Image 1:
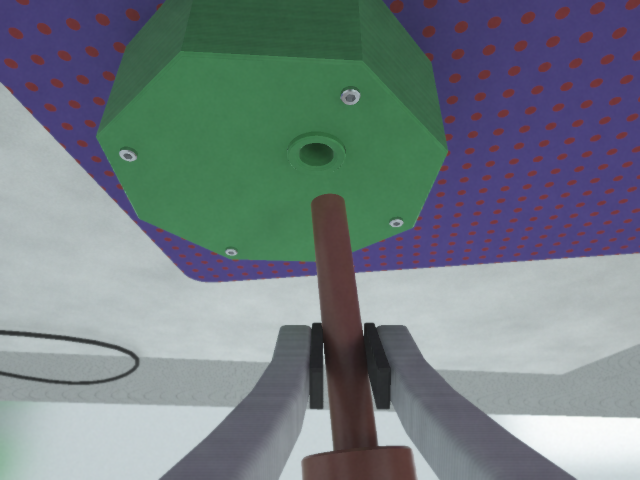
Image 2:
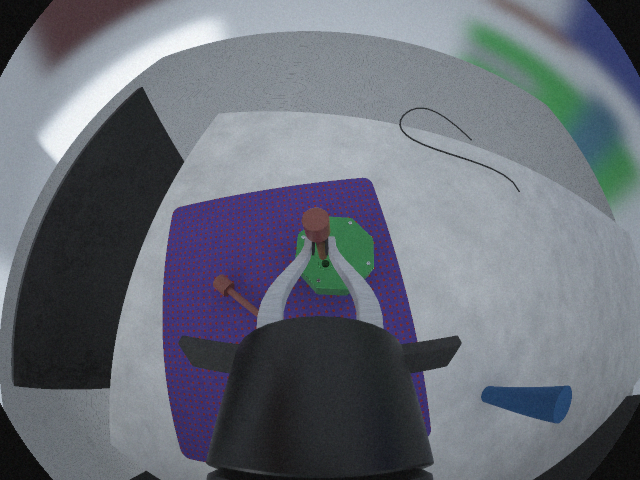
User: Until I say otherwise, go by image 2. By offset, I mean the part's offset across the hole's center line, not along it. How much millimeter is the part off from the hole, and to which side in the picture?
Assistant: 3 mm to the left
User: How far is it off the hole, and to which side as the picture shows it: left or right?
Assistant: 3 mm to the left
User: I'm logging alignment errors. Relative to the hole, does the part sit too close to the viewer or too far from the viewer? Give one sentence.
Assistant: It sits too far from the viewer.
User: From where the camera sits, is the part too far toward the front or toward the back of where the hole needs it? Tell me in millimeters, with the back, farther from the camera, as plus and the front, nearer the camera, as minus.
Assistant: +4 mm
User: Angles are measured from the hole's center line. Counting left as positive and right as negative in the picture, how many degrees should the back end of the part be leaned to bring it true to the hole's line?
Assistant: -5°
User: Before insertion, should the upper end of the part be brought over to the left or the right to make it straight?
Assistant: right
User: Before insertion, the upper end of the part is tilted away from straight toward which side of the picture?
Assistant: Left
